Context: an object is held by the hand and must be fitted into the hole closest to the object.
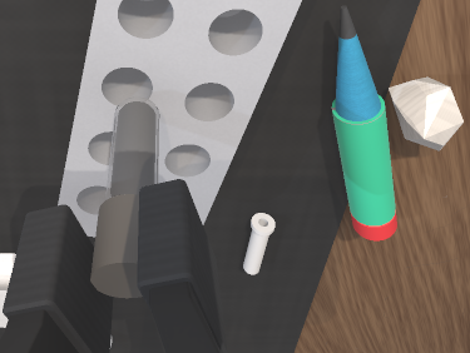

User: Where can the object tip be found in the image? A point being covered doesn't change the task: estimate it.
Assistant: [137, 111]
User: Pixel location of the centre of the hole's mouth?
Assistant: [127, 88]
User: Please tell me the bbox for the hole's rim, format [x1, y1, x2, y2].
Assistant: [101, 67, 152, 107]
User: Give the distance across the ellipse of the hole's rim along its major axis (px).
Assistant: 51 px
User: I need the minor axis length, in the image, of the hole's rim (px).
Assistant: 40 px
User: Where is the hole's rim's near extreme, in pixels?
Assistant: [128, 67]
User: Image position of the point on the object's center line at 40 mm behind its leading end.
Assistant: [127, 260]
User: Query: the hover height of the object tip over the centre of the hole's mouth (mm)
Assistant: 5 mm
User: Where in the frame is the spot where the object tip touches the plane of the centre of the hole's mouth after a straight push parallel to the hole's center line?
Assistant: [137, 98]
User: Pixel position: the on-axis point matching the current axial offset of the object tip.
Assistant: [126, 100]
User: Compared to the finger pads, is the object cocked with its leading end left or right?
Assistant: right
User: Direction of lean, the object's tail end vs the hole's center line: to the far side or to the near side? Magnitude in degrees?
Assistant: far side, 5.4°
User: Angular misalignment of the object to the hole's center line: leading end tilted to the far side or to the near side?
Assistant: near side
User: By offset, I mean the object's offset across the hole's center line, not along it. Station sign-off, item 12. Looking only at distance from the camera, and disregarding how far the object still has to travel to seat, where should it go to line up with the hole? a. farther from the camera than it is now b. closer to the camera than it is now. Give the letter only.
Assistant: b
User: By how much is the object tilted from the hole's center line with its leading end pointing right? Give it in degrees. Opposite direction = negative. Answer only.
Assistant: 1.1
